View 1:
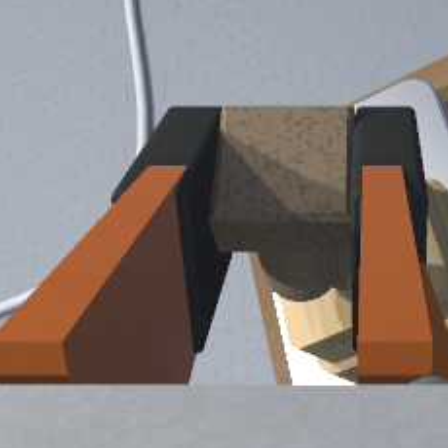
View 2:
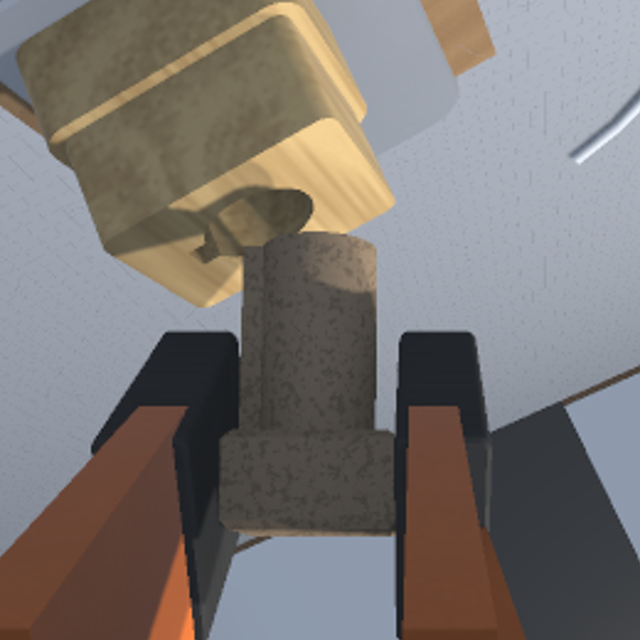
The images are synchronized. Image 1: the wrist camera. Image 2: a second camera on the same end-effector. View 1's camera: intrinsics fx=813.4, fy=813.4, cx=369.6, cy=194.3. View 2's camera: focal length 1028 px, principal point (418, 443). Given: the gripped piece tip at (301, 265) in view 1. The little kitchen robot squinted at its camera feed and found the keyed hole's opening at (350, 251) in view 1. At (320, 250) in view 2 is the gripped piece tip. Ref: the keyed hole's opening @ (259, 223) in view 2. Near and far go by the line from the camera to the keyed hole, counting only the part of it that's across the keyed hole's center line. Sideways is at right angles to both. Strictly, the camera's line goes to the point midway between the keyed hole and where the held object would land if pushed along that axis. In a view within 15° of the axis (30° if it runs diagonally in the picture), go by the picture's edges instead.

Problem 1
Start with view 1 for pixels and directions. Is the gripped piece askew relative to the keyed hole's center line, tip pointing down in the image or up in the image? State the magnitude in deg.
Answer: down, 20°
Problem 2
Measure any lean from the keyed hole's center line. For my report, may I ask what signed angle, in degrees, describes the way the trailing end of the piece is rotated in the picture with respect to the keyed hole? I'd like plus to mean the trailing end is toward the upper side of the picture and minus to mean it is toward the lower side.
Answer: +20°
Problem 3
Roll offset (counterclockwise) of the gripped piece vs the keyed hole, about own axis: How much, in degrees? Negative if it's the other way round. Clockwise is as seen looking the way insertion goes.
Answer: -15
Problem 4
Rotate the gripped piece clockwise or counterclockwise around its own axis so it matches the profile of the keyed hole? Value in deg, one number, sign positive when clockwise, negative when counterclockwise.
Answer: -15
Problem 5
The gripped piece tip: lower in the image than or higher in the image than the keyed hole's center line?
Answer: lower
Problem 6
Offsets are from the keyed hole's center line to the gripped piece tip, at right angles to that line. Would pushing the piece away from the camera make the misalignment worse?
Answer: Yes
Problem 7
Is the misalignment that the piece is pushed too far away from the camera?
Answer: Yes
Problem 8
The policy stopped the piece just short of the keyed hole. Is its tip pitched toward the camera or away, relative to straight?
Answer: Its tip is pitched away from the camera.
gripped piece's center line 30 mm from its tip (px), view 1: (287, 179)
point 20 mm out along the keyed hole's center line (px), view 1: (302, 216)
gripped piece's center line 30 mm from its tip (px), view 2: (317, 485)
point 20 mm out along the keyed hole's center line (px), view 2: (314, 353)
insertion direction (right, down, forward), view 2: [-0.39, -0.89, 0.25]
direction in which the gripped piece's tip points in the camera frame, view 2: [0.00, -0.99, 0.14]
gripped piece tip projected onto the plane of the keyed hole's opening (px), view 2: (293, 190)
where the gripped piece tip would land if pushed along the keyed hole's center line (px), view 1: (324, 279)
